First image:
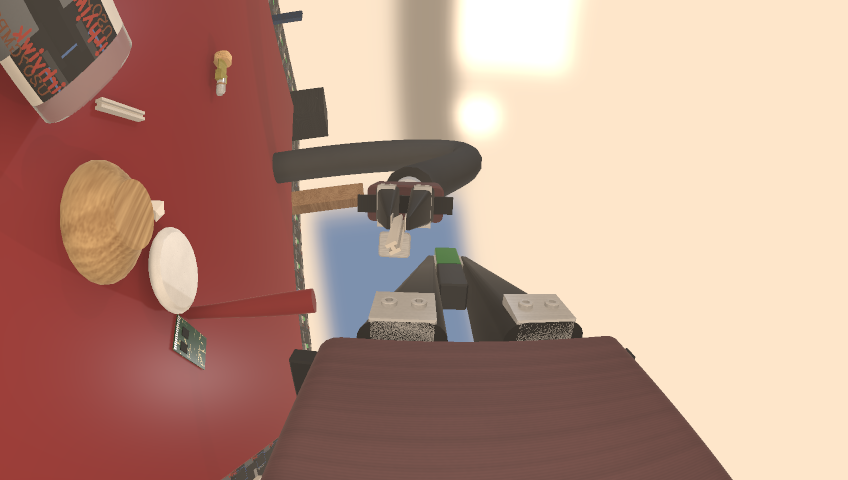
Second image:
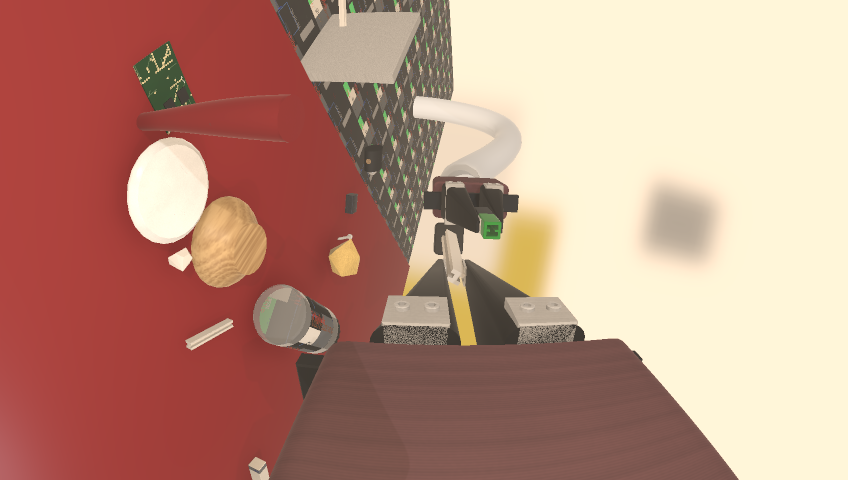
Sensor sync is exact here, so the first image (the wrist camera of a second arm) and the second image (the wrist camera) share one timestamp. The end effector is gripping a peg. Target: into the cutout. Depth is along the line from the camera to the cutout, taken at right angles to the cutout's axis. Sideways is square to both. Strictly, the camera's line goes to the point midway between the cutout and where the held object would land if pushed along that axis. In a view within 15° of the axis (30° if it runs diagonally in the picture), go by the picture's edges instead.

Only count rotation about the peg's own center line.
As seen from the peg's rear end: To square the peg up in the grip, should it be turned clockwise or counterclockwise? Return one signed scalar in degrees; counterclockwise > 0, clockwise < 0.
+28.2
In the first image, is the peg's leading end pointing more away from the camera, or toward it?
toward
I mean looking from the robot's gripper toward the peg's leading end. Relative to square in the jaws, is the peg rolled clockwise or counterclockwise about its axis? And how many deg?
clockwise, 28.2°
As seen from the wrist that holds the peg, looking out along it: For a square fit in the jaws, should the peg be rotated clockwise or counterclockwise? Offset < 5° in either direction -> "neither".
counterclockwise
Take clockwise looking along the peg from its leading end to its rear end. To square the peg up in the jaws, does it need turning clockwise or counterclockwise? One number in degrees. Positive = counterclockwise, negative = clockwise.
-28.2
